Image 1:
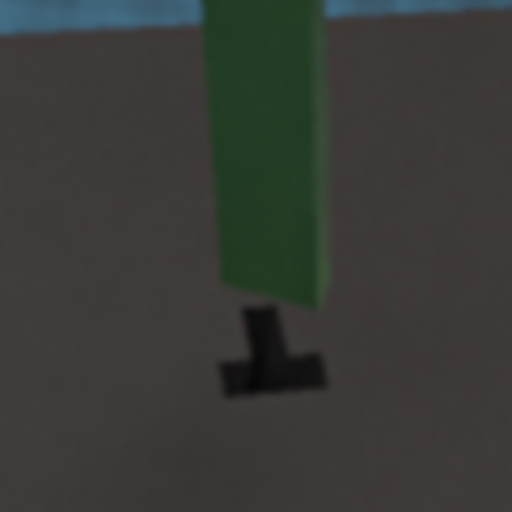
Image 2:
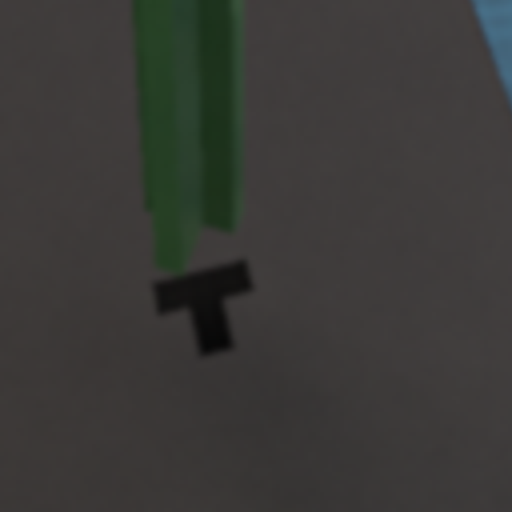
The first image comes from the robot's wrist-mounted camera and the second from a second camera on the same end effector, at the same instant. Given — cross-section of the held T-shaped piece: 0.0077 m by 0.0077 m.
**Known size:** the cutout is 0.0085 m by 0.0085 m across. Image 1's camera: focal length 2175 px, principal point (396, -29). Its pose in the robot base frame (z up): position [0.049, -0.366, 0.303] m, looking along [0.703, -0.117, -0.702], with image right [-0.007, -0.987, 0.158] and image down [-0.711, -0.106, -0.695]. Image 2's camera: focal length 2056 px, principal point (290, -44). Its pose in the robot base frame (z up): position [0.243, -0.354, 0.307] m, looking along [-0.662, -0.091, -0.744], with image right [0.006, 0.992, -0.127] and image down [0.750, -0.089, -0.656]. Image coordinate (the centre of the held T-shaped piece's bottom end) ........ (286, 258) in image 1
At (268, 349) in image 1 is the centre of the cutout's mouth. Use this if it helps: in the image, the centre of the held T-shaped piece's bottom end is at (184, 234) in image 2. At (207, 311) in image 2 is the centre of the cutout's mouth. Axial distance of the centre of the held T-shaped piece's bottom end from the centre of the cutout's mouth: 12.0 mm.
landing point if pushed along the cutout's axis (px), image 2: (208, 312)
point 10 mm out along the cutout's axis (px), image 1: (283, 275)

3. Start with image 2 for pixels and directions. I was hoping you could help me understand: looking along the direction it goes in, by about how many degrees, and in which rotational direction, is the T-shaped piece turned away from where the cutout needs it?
29° clockwise

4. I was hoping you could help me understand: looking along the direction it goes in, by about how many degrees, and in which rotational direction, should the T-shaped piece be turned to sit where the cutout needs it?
29° counterclockwise

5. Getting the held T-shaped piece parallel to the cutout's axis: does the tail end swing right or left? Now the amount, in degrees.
left, 8°
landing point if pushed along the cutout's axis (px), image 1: (267, 347)
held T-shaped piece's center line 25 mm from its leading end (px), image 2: (177, 30)
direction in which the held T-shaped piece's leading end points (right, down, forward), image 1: [-0.02, 0.68, 0.73]
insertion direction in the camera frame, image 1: [-0.16, 0.69, 0.70]
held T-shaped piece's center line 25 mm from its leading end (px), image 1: (278, 44)
